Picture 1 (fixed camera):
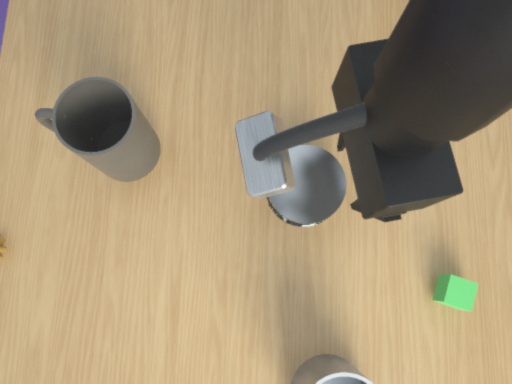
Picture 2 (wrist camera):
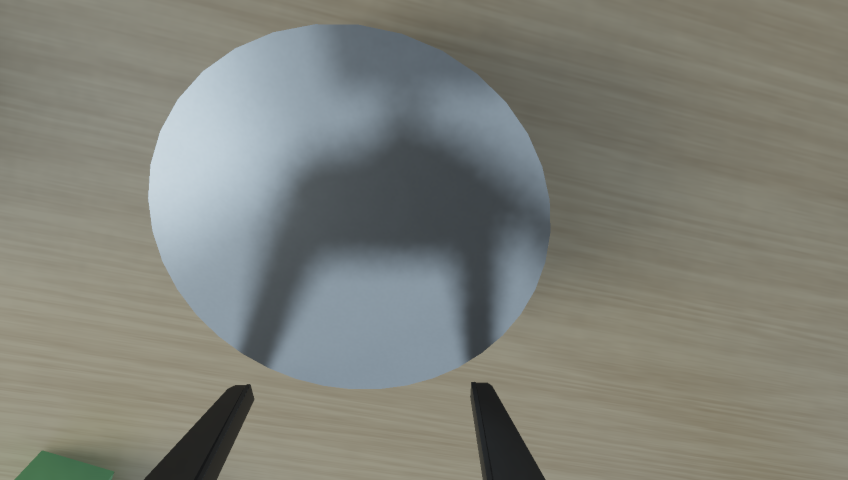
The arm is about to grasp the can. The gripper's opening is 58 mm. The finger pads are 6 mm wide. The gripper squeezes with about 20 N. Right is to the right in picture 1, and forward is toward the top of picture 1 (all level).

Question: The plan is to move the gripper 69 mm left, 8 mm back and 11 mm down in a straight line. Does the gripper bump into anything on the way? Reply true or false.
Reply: true
